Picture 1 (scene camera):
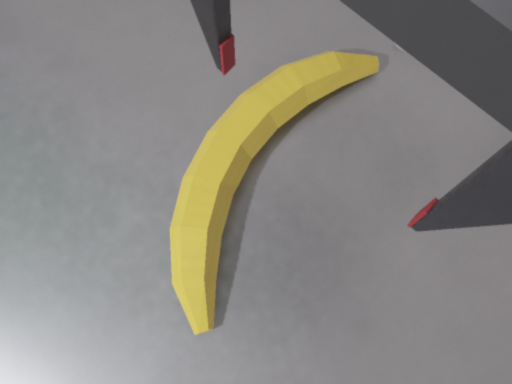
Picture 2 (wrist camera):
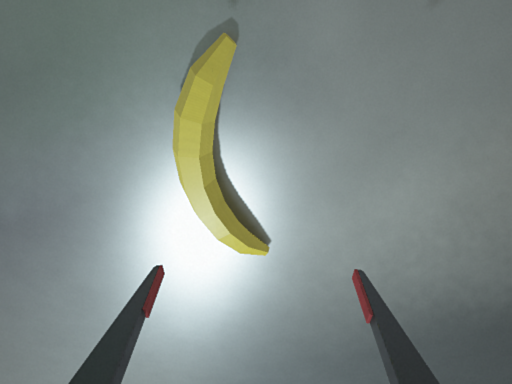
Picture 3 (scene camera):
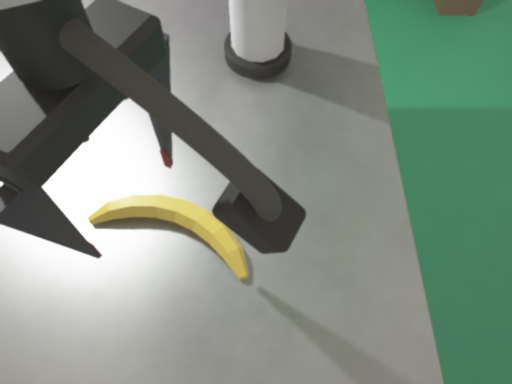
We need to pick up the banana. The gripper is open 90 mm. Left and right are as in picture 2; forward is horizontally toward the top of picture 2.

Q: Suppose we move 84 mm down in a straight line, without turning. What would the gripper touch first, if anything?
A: The banana
